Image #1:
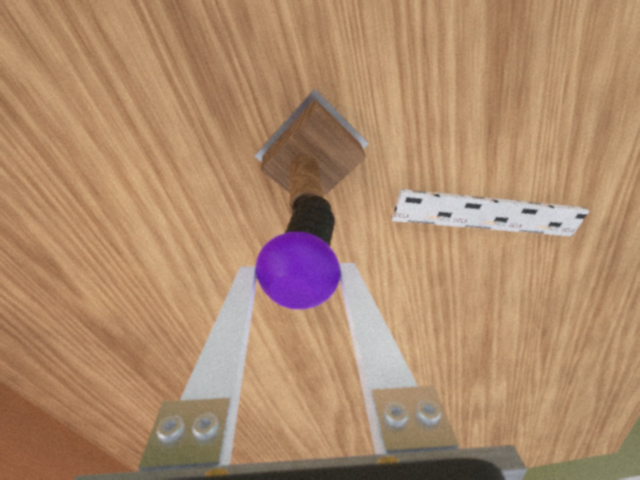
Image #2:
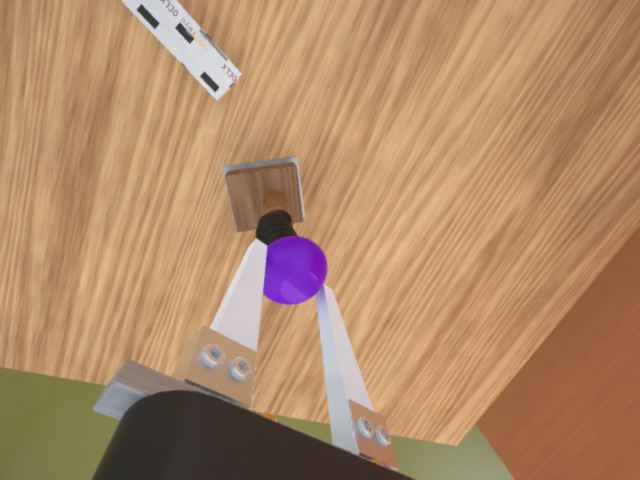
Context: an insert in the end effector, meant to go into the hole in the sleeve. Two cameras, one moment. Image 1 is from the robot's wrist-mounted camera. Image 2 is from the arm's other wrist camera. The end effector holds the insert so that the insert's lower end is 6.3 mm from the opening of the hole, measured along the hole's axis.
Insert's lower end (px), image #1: (316, 208)
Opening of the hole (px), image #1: (307, 207)
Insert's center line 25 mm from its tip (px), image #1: (308, 234)
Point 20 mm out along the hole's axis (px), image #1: (308, 227)
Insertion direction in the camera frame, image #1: [-0.07, -0.59, 0.80]
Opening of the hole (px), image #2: (278, 221)
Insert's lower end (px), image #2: (270, 224)
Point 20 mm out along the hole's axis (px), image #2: (280, 232)
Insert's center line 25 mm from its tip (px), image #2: (279, 243)
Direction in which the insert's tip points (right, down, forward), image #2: [-0.32, -0.49, 0.81]
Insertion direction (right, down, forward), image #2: [-0.16, -0.38, 0.91]
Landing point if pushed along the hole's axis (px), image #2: (269, 221)
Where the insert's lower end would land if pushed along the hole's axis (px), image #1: (316, 202)
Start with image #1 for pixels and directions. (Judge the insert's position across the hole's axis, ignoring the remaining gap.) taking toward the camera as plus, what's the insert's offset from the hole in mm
+3 mm
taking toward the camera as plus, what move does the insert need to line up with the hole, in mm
-3 mm
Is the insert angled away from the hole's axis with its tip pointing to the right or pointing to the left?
Right
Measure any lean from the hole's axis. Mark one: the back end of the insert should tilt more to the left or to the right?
right
